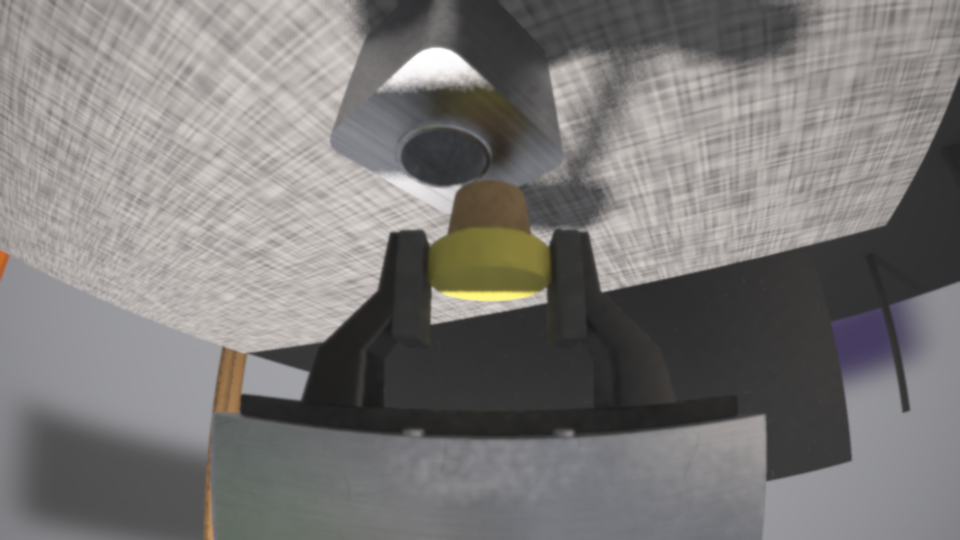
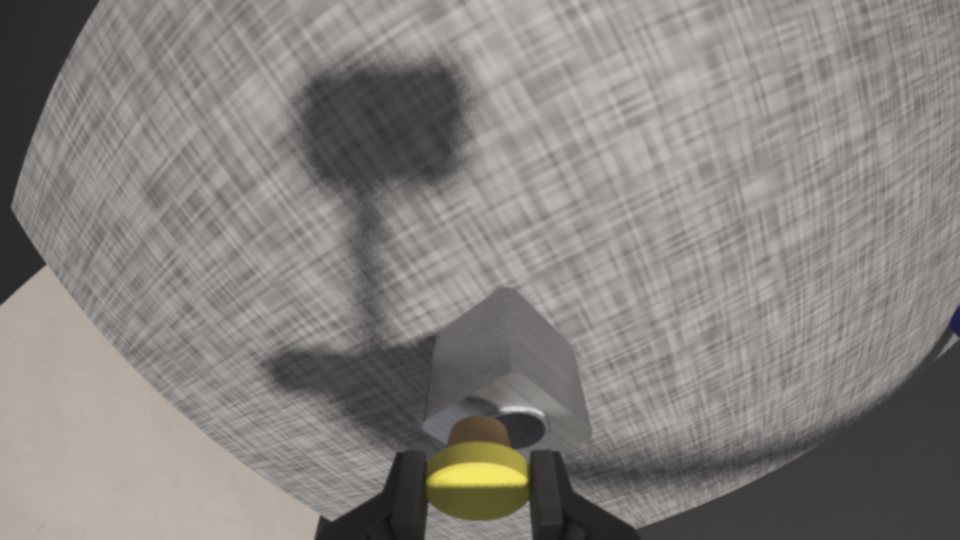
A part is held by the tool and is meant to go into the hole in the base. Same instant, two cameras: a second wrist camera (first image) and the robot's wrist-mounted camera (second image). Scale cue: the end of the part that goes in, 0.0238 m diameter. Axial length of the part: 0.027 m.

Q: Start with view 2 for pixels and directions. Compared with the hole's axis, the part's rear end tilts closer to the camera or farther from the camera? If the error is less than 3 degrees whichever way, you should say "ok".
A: closer
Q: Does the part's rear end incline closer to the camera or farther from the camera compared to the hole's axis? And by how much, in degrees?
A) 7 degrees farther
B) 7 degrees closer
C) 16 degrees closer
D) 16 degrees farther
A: B
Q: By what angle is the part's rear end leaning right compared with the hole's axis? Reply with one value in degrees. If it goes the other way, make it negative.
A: 0
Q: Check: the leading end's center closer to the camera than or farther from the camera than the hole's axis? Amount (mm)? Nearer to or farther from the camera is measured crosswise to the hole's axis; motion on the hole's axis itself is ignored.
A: closer, 9.1 mm
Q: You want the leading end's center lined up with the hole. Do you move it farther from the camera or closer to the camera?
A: farther
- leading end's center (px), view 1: (489,198)
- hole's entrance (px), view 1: (443,160)
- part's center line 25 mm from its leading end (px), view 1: (489,279)
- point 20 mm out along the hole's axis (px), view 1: (438,218)
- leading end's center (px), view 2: (478,435)
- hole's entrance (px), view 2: (513,432)
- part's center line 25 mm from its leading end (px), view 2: (477,492)
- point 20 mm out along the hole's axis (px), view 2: (516,477)
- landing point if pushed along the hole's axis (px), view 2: (478,419)
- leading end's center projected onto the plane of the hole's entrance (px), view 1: (489,178)
